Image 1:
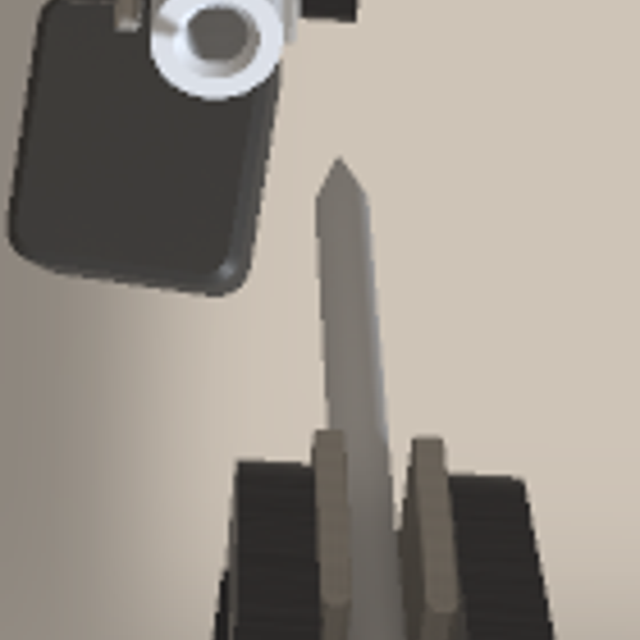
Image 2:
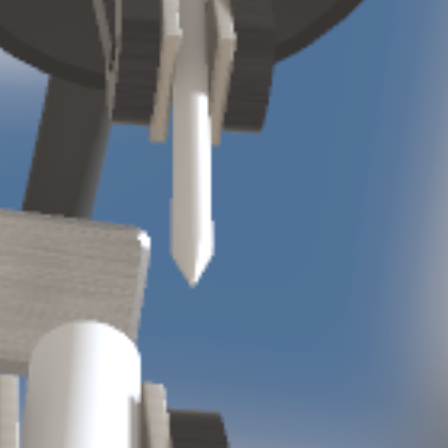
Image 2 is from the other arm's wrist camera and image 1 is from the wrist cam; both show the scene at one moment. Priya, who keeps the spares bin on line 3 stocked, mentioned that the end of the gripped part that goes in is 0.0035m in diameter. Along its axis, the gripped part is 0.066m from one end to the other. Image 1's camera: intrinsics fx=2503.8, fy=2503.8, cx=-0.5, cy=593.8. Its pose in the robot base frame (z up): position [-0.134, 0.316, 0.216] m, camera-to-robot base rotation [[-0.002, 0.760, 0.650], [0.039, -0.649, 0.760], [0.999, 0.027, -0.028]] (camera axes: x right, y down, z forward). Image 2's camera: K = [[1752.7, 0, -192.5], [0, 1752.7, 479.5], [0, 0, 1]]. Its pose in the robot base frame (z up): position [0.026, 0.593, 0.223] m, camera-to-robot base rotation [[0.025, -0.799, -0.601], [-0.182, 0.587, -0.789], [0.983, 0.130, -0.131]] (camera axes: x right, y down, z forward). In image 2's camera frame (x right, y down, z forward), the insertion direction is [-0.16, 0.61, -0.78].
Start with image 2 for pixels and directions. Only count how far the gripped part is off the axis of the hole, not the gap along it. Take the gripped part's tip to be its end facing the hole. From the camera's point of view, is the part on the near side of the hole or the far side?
The near side.
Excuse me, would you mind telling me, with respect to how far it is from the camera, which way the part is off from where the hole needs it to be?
Too near the camera
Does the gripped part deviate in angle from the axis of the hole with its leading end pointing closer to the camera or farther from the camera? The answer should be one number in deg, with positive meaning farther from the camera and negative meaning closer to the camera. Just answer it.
1.0
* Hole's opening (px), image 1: (216, 40)
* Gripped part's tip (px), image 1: (338, 160)
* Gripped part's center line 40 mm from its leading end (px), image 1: (367, 564)
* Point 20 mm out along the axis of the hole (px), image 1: (217, 200)
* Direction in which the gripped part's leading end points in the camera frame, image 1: [0.06, -0.68, 0.73]
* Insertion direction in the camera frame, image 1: [0.06, -0.66, 0.75]
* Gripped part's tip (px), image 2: (192, 283)
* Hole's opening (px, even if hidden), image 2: (85, 367)
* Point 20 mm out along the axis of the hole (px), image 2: (93, 245)
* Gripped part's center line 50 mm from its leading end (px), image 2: (189, 31)
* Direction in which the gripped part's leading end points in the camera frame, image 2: [-0.16, 0.62, -0.77]
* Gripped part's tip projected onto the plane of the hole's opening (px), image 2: (193, 343)
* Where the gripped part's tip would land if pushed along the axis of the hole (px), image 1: (333, 89)
